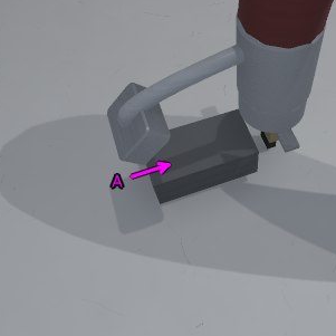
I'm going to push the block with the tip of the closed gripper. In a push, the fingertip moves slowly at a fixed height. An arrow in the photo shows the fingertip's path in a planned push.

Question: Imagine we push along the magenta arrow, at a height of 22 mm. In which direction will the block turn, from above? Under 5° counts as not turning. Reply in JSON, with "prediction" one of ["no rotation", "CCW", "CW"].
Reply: {"prediction": "no rotation"}
